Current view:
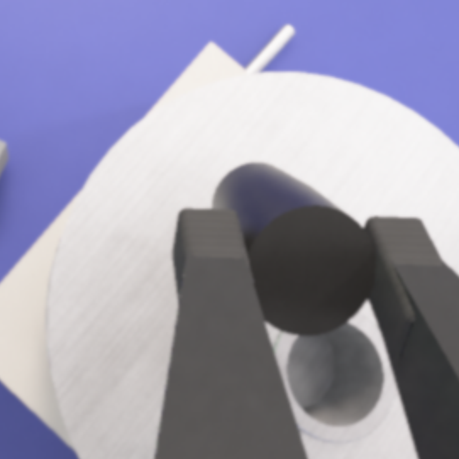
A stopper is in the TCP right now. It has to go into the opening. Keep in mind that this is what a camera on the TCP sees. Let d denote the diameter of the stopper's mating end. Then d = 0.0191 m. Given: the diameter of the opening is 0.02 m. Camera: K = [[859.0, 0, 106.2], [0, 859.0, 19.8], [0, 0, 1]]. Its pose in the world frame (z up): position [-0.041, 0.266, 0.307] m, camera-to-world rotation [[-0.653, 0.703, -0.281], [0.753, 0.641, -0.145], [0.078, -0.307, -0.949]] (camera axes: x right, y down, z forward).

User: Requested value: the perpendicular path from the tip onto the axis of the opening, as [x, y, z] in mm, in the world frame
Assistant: [9.3, 35.5, 0.0]
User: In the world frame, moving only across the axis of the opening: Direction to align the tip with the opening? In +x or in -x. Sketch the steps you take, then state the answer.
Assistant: Move down in the image ≈ 30.7 mm, along [0.74, 0.67, 0.00]
Move away from the camera ≈ 20.1 mm, along [-0.67, 0.74, 0.00]
x: 30.7 × 0.74 + 20.1 × -0.67 = 9.3 mm
Answer: +x
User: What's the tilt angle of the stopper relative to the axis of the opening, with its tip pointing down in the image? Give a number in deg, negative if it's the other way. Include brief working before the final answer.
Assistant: Tip at (254, 204)
20 mm back along its center line: (289, 246)
If it were straight, that would be at (284, 191)
The difference has a component of 53.6 px down in the image
At about 6.44 px/mm, that's 53.6 / 6.44 = 8.3 mm
Its back end leans asin(8.3 / 20) = 25° that way, so its tip points up in the image
Answer: -25
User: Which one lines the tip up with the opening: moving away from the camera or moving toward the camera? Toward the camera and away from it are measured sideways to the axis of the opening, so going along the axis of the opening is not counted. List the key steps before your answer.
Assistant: Tip at (254, 204), opening at (335, 372)
Gap along the axis ≈ 24.3 mm
Pushed straight in, it lands at (226, 216)
Its miss has a component of 96.5 px toward the camera
Scale that way ≈ 4.8 px/mm
Offset = 96.5 / 4.8 = 20.1 mm
Answer: Away
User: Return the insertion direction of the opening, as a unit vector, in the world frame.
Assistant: [0.00, 0.00, -1.00]
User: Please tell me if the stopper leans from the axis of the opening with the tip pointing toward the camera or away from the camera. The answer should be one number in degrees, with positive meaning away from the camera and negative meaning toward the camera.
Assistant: -2
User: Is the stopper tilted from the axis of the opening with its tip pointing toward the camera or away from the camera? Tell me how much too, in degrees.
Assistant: Toward, 2 deg
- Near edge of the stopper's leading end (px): (211, 205)
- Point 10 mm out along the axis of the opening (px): (353, 376)
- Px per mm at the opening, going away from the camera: 4.9
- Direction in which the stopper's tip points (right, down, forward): [-0.11, -0.12, 0.99]
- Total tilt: 25 deg
